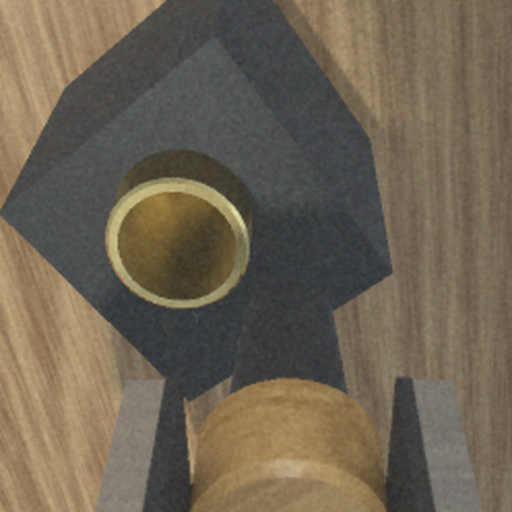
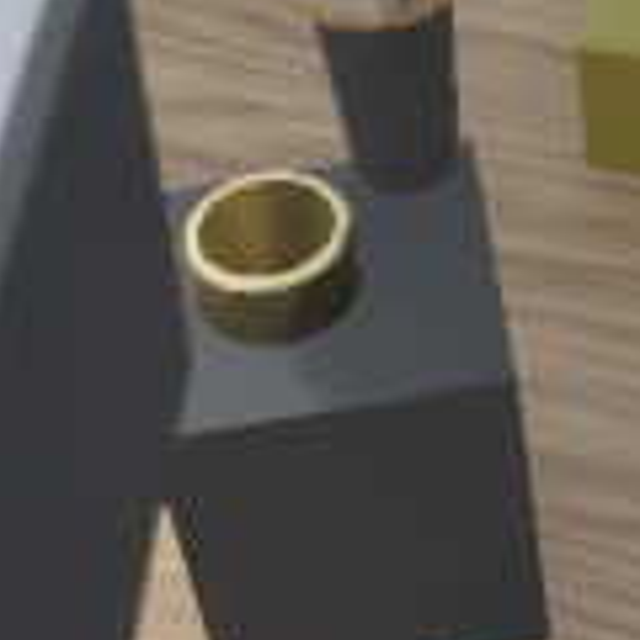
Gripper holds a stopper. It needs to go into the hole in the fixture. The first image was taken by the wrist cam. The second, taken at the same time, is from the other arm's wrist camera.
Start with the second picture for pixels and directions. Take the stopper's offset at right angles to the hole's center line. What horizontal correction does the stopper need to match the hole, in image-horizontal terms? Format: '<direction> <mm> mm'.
left 14.0 mm
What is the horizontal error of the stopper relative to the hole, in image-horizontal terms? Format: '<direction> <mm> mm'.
right 14.0 mm
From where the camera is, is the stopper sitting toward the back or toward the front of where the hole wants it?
back
